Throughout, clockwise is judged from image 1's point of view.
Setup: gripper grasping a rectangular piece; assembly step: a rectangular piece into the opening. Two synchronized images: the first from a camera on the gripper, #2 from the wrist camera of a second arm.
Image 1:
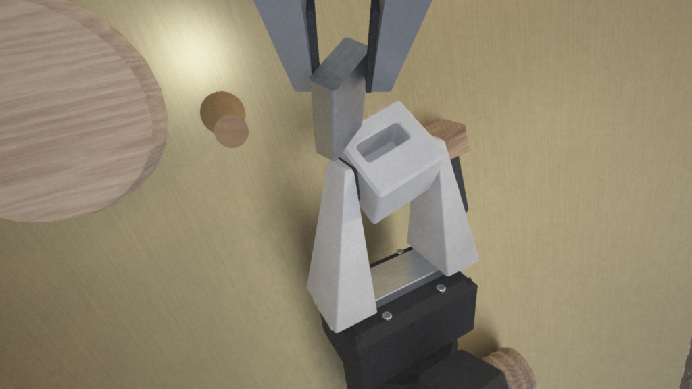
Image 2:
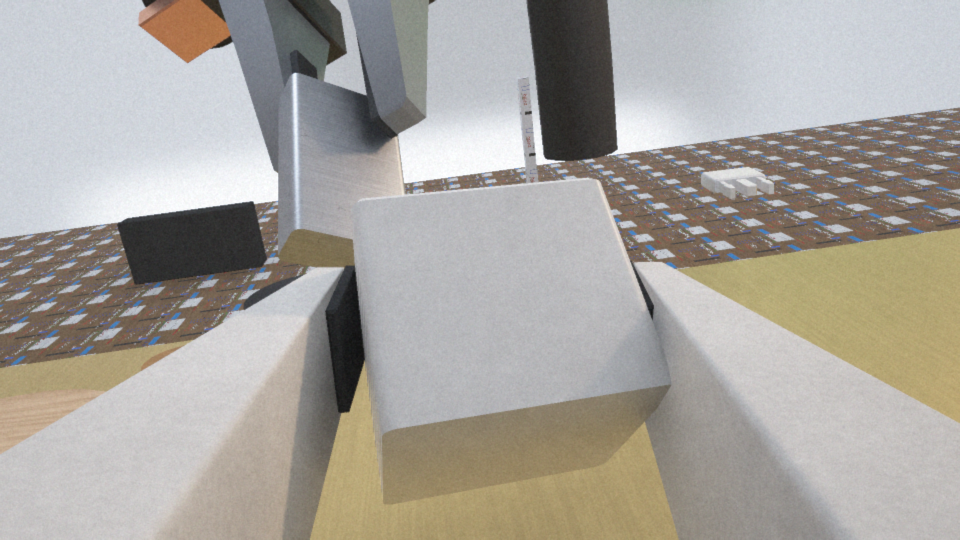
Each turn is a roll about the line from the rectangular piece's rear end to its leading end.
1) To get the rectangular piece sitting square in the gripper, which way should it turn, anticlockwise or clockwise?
Anticlockwise
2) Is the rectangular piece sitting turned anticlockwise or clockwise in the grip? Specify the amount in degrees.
Clockwise, 30.9°
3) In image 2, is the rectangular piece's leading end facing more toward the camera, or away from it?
Toward
